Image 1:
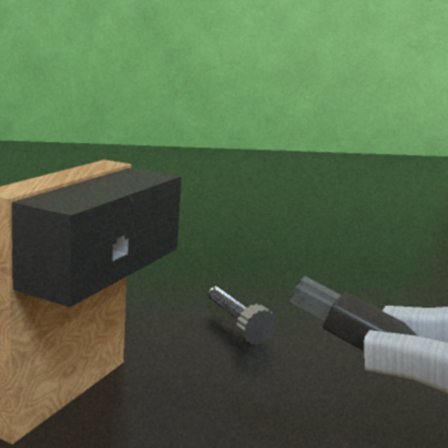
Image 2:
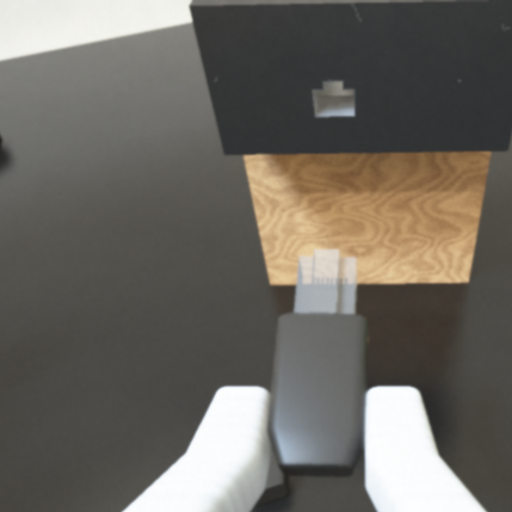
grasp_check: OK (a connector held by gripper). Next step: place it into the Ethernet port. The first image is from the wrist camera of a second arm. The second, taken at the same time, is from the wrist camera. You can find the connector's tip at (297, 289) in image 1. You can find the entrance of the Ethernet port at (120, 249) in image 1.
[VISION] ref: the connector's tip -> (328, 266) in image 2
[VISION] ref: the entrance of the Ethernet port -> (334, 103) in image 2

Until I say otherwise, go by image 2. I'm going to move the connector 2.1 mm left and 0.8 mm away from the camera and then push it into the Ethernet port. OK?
Not yet. Tilt the connector's tail end 16 degrees toward the camera, pivoting on its tip. Then make that move, and slide it straight in.
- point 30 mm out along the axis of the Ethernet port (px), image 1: (179, 264)
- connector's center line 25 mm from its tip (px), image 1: (358, 323)
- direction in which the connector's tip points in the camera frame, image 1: [-0.77, -0.44, 0.45]
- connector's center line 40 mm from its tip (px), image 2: (317, 448)
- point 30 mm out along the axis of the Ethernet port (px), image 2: (329, 151)
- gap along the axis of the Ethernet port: 80.0 mm
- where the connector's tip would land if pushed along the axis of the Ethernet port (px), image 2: (341, 101)
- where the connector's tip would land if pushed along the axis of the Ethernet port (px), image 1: (123, 247)
